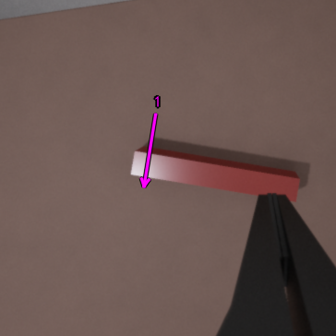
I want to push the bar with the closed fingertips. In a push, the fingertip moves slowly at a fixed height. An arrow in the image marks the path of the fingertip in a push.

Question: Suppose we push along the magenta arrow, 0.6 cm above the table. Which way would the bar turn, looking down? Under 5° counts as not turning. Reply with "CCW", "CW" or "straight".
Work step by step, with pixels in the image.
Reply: The push goes from [155, 114] to [144, 186].
In the image, it goes mostly down.
The center of mass is at [216, 172].
The push's line passes left of the center of mass.
Pushing down, left of the center of mass, turns it counterclockwise.
Answer: CCW
